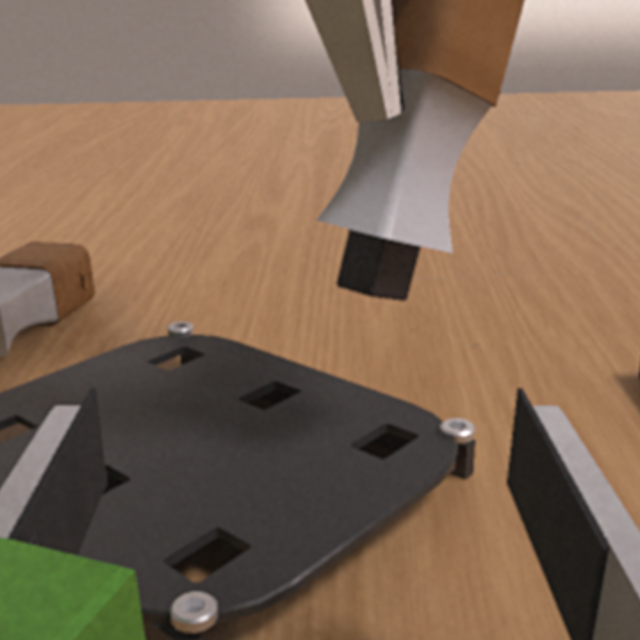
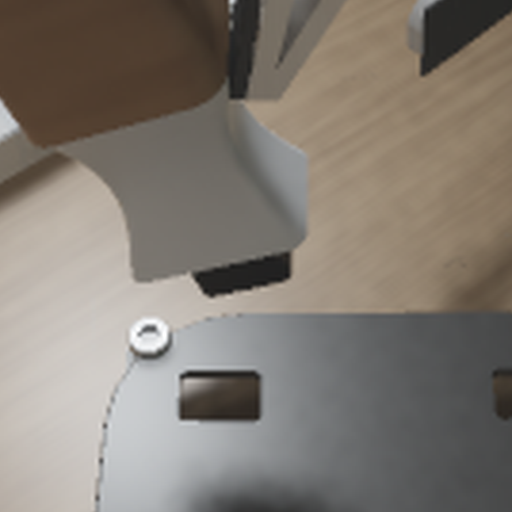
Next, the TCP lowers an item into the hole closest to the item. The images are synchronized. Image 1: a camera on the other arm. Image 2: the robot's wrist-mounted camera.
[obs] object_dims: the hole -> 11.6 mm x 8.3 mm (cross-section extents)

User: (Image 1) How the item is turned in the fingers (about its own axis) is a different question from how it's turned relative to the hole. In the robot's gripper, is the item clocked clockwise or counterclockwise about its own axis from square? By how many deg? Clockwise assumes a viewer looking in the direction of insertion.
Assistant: Clockwise, 8°
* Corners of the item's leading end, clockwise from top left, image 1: (334, 286), (372, 291), (406, 301), (370, 297)
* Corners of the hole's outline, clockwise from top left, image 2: (180, 370), (262, 371), (261, 421), (177, 420)

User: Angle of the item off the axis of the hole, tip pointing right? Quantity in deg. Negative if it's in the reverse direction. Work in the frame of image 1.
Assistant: -14
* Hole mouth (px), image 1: (385, 440)
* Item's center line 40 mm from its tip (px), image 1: (433, 46)
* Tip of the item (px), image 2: (249, 265)
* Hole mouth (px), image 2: (220, 396)
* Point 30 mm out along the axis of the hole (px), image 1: (387, 287)

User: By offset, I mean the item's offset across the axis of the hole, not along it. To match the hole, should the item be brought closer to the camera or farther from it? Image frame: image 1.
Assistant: Farther

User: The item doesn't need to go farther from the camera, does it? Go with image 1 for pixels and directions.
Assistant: Yes, it does.
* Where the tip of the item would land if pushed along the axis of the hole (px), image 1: (370, 450)
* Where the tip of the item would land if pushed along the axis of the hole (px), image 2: (251, 396)
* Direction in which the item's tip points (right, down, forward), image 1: [-0.23, 0.95, 0.20]
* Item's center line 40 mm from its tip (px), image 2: (102, 23)
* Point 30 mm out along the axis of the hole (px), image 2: (213, 265)

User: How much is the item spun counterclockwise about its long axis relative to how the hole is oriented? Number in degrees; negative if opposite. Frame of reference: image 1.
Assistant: 0

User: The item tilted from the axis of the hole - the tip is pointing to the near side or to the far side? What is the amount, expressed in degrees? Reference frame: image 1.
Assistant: Near side, 15°

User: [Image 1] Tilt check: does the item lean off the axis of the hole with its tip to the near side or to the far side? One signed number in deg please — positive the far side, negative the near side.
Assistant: -15
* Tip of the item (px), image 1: (371, 294)
